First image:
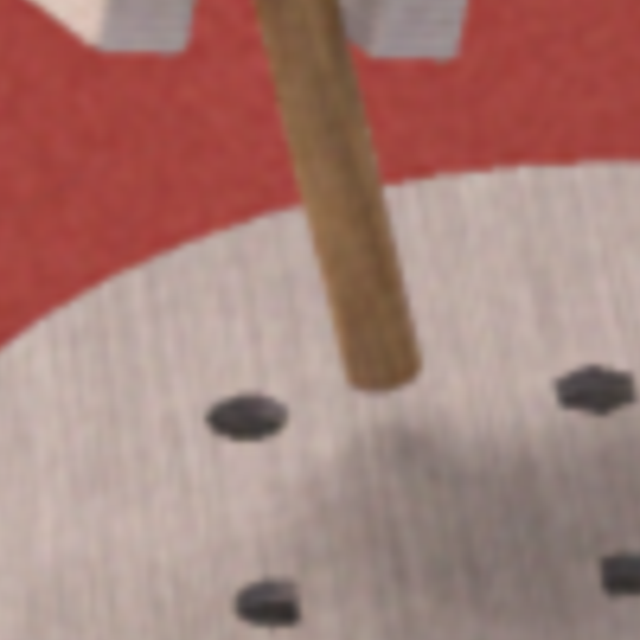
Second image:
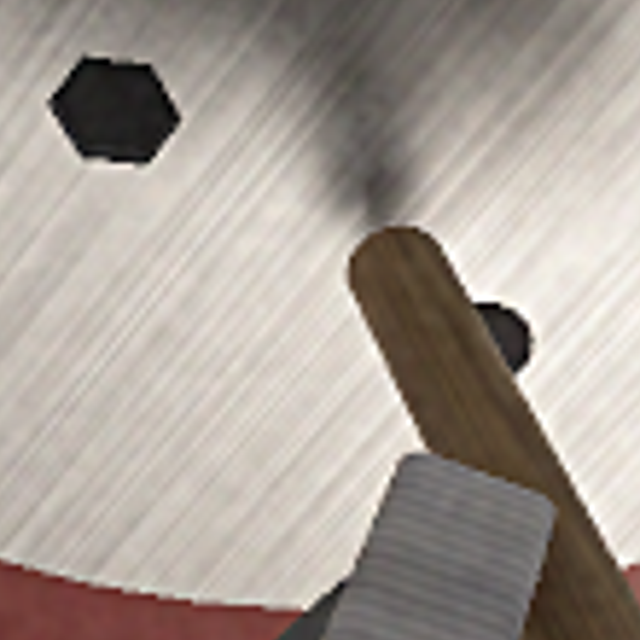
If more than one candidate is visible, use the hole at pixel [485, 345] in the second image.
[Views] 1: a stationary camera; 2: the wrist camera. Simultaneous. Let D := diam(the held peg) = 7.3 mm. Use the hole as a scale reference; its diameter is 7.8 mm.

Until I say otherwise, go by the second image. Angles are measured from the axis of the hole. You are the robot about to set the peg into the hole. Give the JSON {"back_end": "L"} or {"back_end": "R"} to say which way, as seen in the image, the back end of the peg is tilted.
{"back_end": "R"}
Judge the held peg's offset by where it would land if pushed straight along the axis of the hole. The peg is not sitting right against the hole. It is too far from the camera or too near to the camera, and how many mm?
Too near to the camera, by 11.9 mm.
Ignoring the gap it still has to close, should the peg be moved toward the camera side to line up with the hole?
No
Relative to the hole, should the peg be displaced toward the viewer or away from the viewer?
Away from the viewer
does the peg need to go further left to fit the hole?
no
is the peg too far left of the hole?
yes
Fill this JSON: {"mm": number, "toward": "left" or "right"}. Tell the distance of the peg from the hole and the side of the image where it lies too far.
{"mm": 5.2, "toward": "left"}
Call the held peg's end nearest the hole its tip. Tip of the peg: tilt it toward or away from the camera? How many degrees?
Away, 4.7°
